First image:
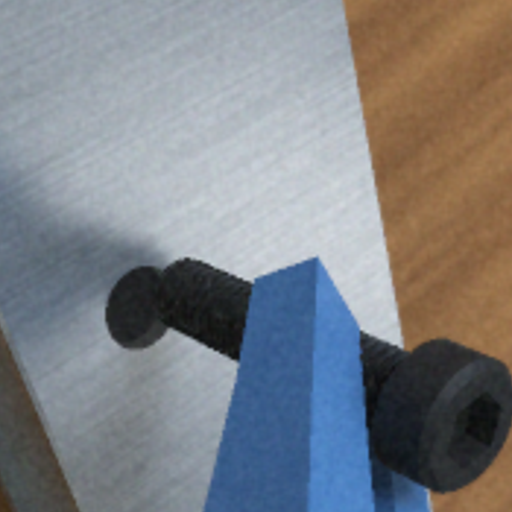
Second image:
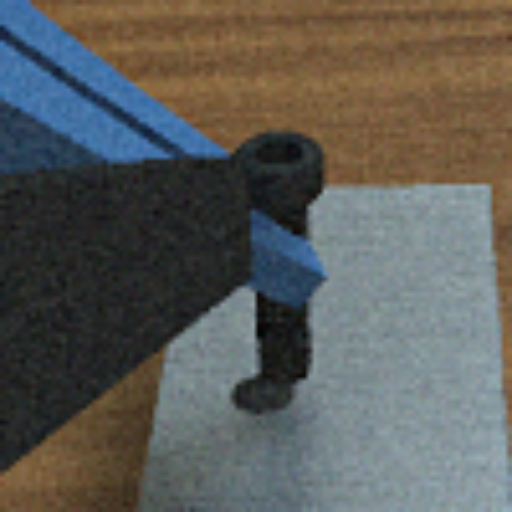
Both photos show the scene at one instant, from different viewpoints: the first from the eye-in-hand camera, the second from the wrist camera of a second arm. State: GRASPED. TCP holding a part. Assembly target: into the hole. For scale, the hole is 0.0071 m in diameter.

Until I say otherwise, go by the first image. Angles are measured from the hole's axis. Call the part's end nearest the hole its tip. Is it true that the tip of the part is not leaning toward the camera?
No

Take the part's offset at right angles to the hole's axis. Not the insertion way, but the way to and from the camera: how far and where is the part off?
0.9 mm too far from the camera

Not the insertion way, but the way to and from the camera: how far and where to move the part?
0.9 mm closer to the camera

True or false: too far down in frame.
False

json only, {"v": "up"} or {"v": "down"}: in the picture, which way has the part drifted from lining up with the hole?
{"v": "up"}
